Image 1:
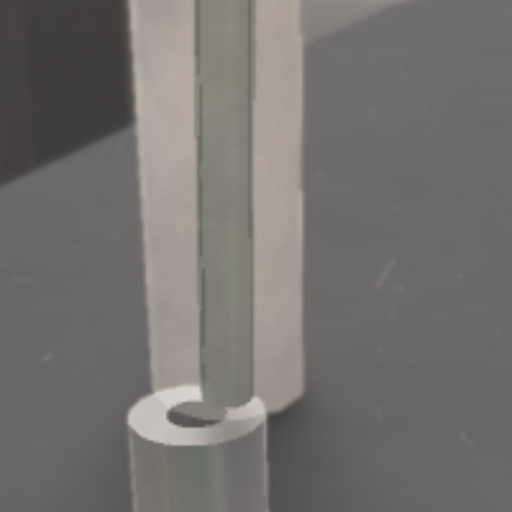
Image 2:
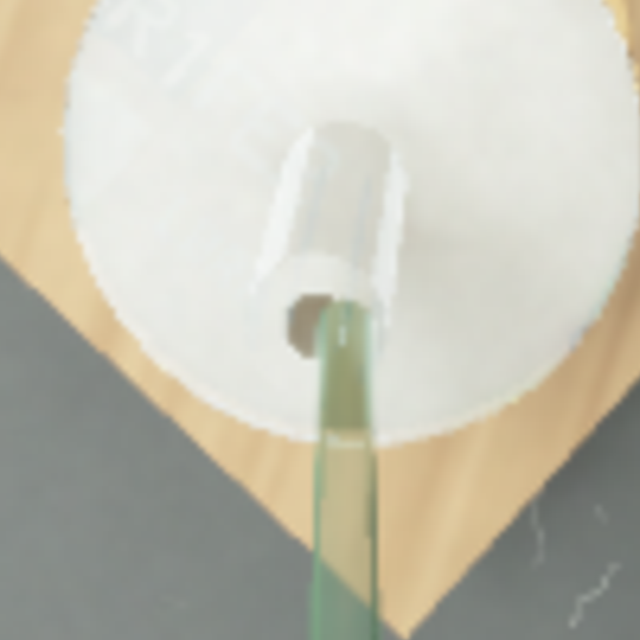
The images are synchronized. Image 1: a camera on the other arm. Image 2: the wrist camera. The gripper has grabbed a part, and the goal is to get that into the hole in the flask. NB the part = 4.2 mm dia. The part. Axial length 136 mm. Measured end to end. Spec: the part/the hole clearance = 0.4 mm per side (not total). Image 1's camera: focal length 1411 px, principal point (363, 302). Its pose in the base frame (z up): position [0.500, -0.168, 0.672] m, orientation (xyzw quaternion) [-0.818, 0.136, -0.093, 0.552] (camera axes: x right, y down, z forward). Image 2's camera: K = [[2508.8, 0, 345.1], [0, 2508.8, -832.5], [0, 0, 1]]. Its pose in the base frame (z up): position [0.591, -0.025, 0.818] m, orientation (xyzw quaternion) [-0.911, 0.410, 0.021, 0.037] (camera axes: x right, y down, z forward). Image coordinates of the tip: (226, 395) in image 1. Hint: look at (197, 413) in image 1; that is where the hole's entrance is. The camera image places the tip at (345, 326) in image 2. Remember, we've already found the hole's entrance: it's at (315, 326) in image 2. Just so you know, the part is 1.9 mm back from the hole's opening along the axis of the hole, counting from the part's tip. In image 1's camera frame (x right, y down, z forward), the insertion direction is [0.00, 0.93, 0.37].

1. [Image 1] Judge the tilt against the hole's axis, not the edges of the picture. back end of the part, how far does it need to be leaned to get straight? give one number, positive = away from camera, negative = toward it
+4.6°
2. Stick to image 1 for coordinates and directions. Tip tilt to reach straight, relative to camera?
4.6° toward the camera.
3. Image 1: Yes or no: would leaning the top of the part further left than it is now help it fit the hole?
yes
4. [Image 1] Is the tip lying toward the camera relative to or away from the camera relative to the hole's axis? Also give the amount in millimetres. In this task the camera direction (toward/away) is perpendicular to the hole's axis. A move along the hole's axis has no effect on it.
0.8 mm toward
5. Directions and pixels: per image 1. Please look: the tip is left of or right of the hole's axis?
Right
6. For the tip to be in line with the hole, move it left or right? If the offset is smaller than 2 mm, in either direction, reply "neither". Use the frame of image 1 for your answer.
Left
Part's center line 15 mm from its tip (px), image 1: (225, 223)
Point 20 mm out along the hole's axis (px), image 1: (185, 176)
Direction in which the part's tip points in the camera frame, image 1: [-0.04, 0.90, 0.44]
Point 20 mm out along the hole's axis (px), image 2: (292, 444)
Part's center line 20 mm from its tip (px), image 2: (345, 461)
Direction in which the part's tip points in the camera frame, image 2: [0.00, 0.00, 1.00]
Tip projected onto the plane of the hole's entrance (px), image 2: (347, 316)
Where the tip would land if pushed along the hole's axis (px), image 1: (227, 416)
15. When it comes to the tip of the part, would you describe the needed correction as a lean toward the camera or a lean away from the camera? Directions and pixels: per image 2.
Away
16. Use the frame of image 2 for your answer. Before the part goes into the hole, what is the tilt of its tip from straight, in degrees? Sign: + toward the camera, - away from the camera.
+2.1°
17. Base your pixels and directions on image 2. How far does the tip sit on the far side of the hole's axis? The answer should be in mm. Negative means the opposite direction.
-1.2
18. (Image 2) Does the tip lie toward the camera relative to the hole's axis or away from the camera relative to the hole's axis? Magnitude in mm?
1.2 mm toward
